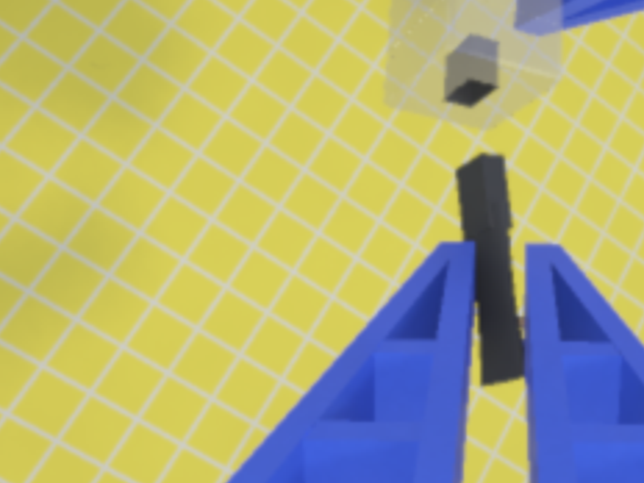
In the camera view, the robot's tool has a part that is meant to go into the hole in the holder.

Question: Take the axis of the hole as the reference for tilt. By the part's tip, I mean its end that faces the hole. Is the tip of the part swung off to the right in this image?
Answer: No.
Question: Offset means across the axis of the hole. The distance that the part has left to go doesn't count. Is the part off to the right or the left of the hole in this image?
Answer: The right
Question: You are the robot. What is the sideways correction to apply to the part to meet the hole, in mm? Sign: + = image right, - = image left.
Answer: -1.5 mm
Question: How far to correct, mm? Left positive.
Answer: 1.5 mm
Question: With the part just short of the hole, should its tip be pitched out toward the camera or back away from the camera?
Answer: Back away from the camera
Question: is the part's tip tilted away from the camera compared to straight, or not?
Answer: no
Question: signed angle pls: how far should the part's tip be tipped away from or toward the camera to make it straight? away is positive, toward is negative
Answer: +4°
